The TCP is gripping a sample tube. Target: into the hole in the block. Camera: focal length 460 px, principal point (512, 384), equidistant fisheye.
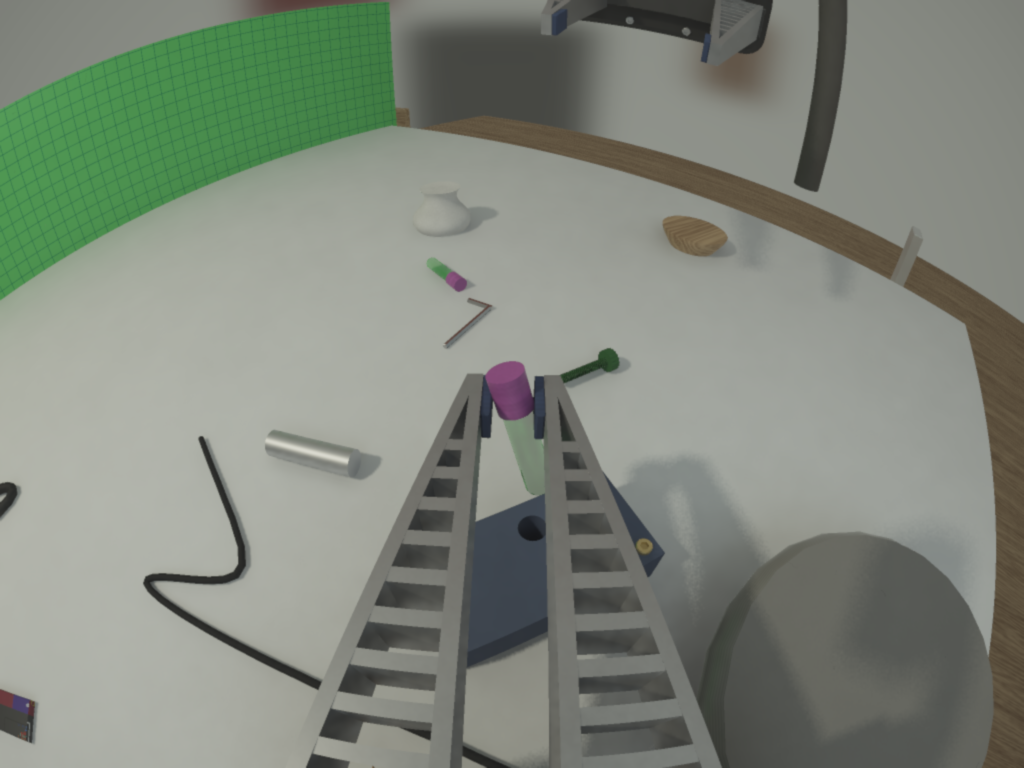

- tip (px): (539, 486)
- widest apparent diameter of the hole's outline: 30 px
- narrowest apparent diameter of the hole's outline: 26 px
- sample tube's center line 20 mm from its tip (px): (524, 435)
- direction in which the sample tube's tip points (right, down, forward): [0.24, 0.81, 0.53]
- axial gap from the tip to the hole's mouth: 24.6 mm
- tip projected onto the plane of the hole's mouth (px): (535, 527)
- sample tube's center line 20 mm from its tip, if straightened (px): (544, 442)

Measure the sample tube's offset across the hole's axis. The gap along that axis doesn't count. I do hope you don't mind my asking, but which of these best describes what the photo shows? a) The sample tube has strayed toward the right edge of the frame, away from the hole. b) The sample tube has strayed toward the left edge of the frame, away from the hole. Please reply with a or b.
a

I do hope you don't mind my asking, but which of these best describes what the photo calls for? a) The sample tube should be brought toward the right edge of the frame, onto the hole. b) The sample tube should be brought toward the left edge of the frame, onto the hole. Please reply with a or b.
b

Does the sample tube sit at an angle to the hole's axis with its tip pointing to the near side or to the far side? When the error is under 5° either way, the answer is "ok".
near side

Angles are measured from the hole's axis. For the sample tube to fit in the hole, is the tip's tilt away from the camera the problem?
No

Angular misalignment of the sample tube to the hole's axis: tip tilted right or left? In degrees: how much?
16° right

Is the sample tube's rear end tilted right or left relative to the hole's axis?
left
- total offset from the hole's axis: 1.0 mm
